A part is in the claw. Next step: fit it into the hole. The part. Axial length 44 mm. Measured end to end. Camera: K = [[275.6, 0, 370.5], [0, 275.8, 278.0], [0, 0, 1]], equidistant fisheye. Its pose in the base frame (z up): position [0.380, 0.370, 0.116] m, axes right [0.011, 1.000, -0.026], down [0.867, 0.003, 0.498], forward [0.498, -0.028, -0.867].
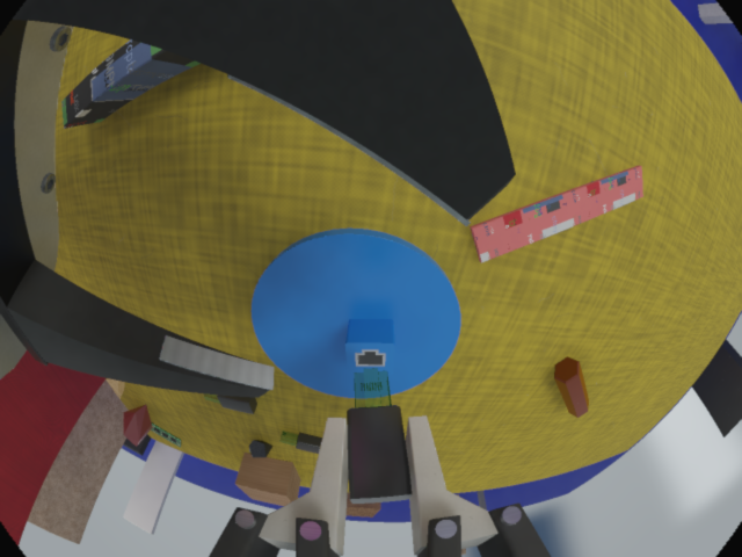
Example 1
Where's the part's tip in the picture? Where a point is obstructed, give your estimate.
[370, 376]
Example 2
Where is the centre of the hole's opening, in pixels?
[370, 359]
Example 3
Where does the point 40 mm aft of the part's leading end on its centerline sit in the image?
[380, 488]
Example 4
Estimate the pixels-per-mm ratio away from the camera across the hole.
1.4
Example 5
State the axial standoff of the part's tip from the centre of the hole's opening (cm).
2.74 cm
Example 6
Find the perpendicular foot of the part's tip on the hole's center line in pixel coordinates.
[368, 407]
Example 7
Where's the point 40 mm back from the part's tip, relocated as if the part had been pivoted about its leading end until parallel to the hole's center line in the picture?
[366, 484]
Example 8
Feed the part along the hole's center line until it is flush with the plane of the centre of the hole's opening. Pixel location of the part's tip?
[372, 327]
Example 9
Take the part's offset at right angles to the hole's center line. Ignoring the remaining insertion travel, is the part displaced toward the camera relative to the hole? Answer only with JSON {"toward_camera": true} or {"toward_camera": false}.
{"toward_camera": true}
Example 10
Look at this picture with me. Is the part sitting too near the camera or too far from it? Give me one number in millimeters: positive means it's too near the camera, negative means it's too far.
+20.4 mm
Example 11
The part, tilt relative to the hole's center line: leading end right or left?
Left
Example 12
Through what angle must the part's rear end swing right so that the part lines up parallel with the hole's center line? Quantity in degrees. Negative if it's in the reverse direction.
-5
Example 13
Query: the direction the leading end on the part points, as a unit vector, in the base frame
[-0.11, -0.09, -0.99]
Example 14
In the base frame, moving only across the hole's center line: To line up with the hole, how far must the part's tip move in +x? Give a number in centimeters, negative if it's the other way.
2.03
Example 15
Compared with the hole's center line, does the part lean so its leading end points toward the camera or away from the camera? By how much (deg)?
Toward, 6 degrees
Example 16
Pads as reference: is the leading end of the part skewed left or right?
Left
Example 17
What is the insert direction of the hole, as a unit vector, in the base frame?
[0.00, 0.00, -1.00]
